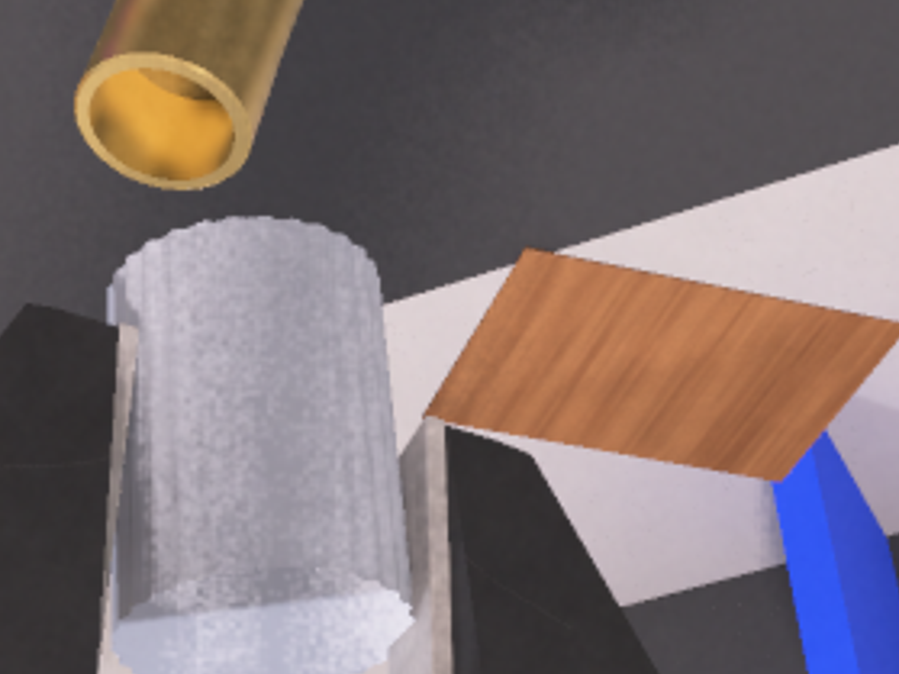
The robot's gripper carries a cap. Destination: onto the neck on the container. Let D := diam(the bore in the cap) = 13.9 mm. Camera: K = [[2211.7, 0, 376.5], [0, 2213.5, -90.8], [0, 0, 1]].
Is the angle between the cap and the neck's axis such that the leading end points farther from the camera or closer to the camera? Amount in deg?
Closer, 7°
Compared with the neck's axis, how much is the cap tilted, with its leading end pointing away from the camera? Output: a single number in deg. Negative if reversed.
-7
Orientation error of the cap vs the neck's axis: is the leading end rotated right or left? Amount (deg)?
Left, 18°
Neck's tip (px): [161, 125]
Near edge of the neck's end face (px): [181, 62]
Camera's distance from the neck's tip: 16.2 cm
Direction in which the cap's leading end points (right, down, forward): [-0.09, -0.75, 0.66]
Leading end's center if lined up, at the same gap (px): [117, 239]
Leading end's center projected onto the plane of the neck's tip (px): [281, 175]
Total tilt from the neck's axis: 19°
